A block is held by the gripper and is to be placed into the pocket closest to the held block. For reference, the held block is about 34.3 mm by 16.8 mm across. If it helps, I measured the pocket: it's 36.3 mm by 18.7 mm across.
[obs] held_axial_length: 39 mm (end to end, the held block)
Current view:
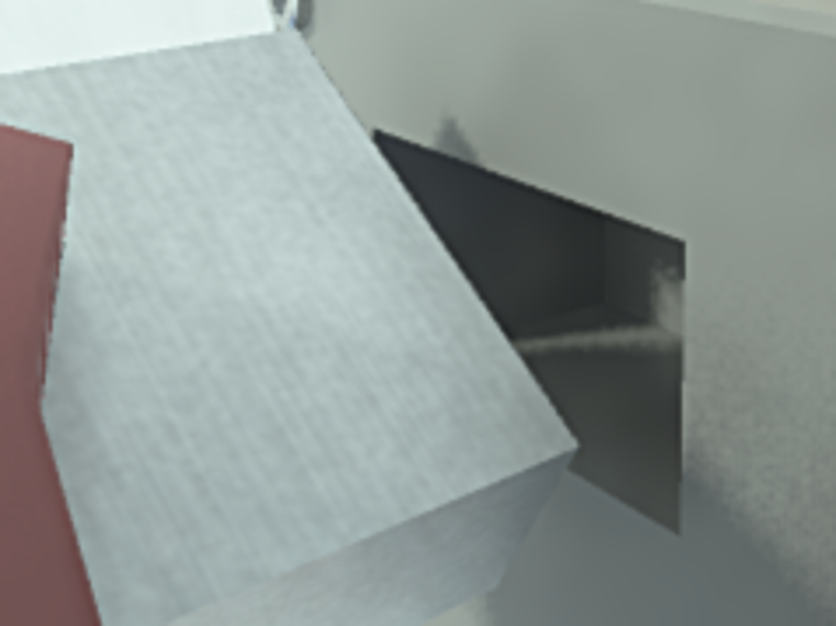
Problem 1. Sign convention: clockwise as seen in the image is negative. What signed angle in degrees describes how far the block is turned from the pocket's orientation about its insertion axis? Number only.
-35.5

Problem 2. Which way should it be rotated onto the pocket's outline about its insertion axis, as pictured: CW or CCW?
CCW

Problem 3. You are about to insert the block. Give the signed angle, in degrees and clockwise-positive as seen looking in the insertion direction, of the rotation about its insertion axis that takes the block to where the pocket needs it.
-35.5°

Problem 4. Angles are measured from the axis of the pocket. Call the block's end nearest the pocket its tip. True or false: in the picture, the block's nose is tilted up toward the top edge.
True

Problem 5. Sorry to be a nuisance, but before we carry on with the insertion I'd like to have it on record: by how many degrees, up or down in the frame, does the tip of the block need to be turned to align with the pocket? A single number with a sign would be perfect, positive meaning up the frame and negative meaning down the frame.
-3.9°

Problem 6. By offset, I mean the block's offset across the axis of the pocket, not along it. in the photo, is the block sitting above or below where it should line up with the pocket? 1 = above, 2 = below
1
